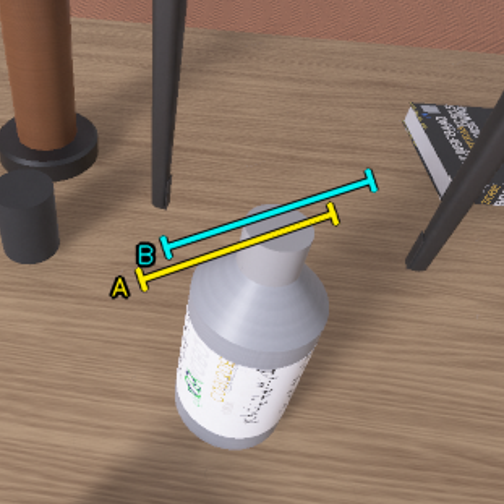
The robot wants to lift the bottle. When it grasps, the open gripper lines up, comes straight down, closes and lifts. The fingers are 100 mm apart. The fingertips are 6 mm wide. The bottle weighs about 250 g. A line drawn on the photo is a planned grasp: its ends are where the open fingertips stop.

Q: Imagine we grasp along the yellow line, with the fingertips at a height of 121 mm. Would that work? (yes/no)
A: no
